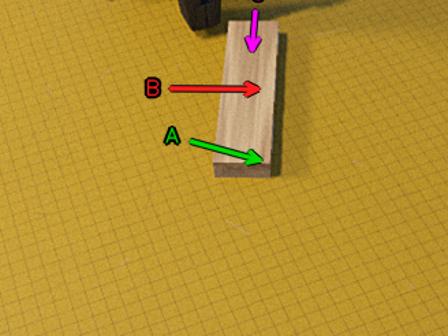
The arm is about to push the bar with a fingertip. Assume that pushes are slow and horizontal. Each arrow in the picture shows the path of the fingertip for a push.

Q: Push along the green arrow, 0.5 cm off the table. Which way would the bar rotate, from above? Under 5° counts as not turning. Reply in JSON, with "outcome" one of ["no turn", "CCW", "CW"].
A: {"outcome": "CCW"}
